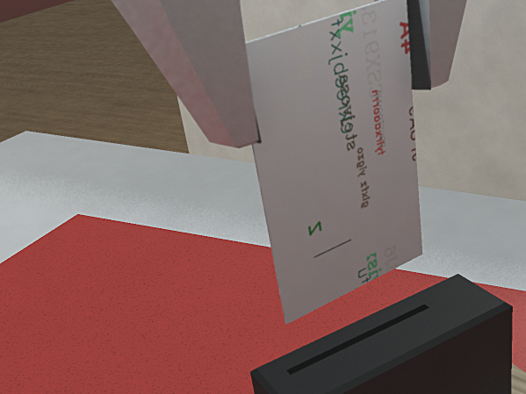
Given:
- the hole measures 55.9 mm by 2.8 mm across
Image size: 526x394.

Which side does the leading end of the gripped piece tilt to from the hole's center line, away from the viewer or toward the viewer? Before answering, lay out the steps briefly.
Leading end at [357, 287]
50 mm back along its center line: [339, 144]
If it were straight, that would be at [342, 141]
The difference has a component of 2.4 px toward the viewer
At about 1.31 px/mm, that's 2.4 / 1.31 = 1.8 mm
Its top leans asin(1.8 / 50) = 2° that way, so its leading end points away from the viewer
Answer: away
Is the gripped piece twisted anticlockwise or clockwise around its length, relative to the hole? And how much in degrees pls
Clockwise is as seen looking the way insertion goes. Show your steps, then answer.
Across its leading end, its midline runs from [289, 322] to [418, 255]
Matched to the hole, that would run from [287, 320] to [420, 257]
So it's rolled about 2° anticlockwise
Answer: 2° anticlockwise
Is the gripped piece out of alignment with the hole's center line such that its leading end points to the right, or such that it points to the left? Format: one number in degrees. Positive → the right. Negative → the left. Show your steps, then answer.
Leading end at [357, 287]
50 mm back along its center line: [339, 144]
If it were straight, that would be at [342, 141]
The difference has a component of 2.4 px to the left
At about 3.52 px/mm, that's 2.4 / 3.52 = 0.7 mm
Its top leans asin(0.7 / 50) = 1° that way, so its leading end points to the right
Answer: 1
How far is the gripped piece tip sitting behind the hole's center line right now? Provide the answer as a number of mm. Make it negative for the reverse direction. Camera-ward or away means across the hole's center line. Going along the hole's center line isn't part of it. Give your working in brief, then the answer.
Leading end at [357, 287], hole at [360, 337]
Gap along the axis ≈ 20.7 mm
Pushed straight in, it lands at [362, 339]
Its miss has a component of 2.0 px toward the viewer
Scale that way ≈ 1.87 px/mm
Offset = 2.0 / 1.87 = 1.1 mm
Answer: -1.1
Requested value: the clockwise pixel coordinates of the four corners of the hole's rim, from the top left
[286, 370], [424, 304], [429, 307], [290, 374]
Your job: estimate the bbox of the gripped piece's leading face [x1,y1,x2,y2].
[289, 255, 419, 322]
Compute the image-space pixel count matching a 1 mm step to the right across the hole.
3.0
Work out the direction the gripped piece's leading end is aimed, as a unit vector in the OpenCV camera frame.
[0.14, 0.86, 0.49]
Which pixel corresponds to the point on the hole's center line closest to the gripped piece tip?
[355, 285]
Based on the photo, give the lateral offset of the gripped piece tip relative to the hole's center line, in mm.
1.2
